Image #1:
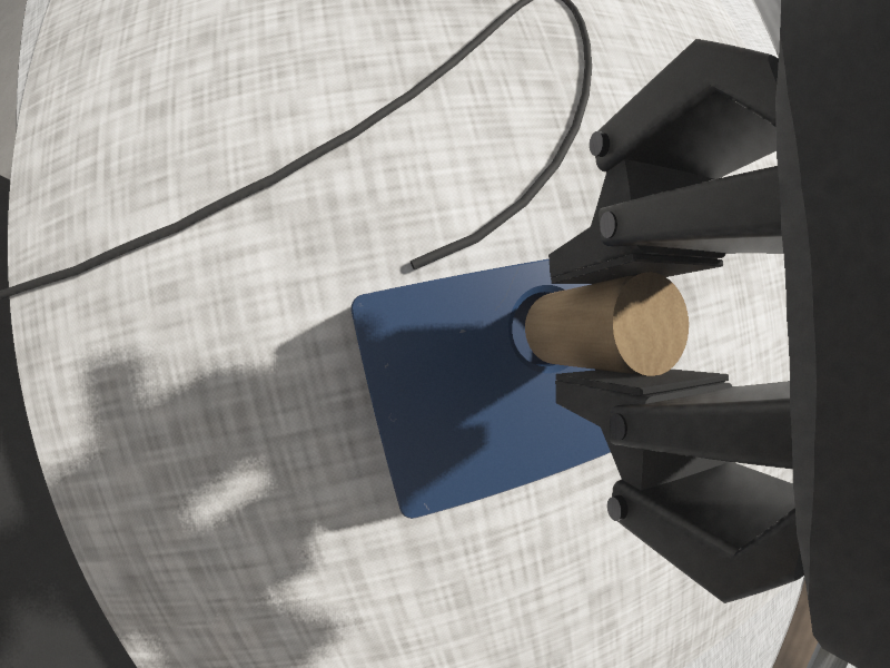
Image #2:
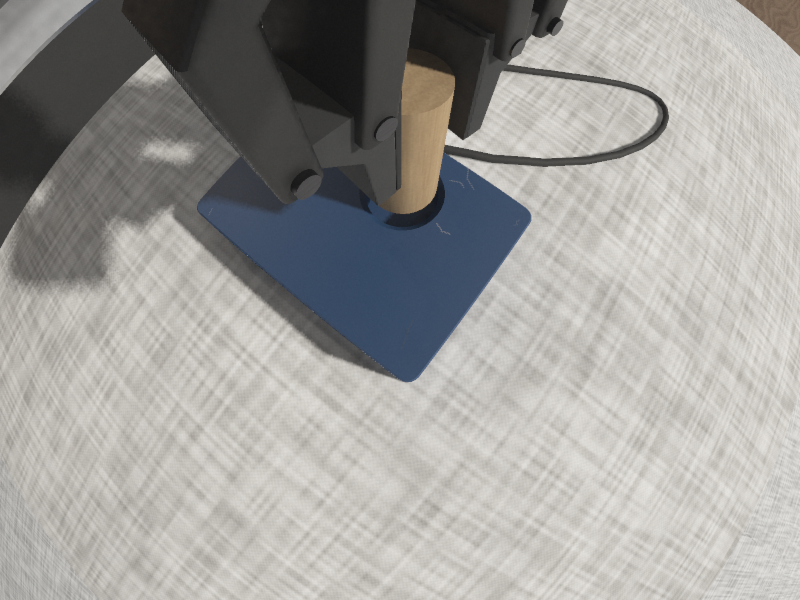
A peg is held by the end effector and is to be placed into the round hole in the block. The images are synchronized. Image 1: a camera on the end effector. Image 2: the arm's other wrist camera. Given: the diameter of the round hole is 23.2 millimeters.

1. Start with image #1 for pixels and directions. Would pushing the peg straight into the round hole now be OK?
Yes. It's lined up and straight, so slide it straight in.
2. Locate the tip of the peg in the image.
(557, 328)
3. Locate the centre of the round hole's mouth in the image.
(549, 329)
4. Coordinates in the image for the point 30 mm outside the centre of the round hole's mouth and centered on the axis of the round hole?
(603, 326)
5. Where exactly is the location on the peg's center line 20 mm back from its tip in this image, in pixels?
(593, 326)
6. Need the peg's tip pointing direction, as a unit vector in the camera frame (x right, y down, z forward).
[-0.21, 0.01, 0.98]
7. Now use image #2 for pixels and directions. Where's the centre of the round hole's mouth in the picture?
(402, 191)
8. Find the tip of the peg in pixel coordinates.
(402, 183)
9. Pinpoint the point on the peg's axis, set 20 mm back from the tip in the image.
(403, 144)
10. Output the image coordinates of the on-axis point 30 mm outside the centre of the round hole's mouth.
(403, 133)
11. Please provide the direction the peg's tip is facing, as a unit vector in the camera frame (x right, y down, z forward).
[0.00, 0.22, 0.97]
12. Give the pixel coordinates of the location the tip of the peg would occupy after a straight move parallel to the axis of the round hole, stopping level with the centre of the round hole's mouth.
(402, 191)
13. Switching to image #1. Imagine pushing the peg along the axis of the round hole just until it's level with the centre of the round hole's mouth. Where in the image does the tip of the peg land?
(549, 328)
